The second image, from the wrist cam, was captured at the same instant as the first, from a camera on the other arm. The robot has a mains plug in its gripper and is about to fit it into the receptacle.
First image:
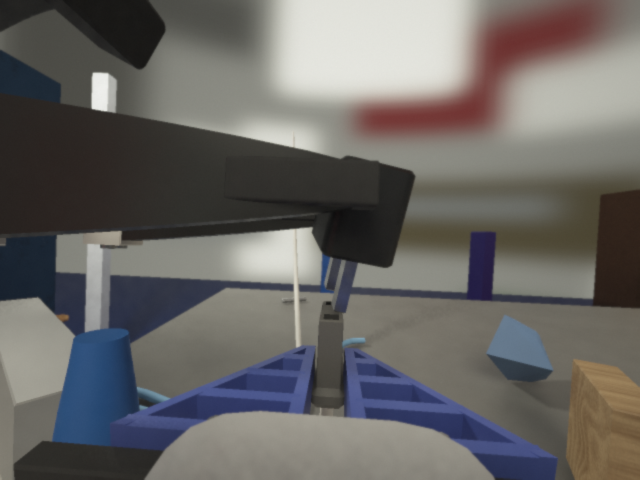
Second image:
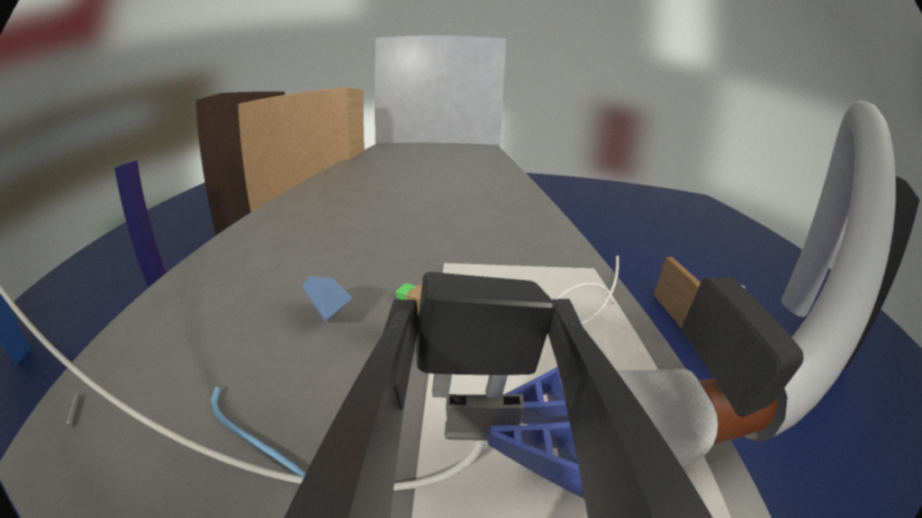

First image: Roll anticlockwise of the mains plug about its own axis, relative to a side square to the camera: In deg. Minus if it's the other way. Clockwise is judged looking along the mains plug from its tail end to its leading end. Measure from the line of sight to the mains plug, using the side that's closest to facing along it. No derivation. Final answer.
13

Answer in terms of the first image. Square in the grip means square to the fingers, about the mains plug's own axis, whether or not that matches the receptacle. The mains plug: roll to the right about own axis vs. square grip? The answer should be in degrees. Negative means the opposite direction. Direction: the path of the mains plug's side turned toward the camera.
9

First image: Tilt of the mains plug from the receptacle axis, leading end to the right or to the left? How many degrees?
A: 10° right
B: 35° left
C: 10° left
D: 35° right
C

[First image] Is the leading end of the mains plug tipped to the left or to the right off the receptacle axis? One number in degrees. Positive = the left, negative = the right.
10

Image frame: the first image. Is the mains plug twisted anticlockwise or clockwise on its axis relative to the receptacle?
anticlockwise

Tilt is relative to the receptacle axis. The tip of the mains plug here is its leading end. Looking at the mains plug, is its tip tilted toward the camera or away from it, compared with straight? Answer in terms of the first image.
away

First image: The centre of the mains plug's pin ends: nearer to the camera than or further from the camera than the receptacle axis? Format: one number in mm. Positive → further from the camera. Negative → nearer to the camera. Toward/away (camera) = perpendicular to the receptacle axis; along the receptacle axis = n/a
7.3

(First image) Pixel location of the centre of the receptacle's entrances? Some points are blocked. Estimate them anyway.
(331, 309)

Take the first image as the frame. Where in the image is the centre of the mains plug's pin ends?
(333, 297)

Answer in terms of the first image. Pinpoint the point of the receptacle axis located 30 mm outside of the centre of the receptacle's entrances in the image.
(335, 223)

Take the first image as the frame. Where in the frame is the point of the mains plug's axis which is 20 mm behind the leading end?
(345, 245)

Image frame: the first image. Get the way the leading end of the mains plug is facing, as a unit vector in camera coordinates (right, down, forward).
[-0.22, 0.97, 0.14]

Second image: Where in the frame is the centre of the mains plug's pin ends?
(466, 395)

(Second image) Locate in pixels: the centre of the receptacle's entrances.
(484, 400)

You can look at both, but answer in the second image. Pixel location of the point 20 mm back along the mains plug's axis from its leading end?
(475, 356)

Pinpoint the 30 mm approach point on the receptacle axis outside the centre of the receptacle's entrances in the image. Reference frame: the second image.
(488, 348)

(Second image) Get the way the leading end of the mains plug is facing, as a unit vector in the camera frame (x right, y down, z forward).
[-0.15, 0.95, 0.28]

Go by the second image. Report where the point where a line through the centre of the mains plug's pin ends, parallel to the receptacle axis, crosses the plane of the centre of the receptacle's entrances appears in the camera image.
(466, 399)

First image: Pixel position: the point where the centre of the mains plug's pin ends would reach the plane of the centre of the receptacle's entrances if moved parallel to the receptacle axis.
(332, 305)

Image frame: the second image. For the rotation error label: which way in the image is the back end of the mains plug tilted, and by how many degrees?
Right, 8°
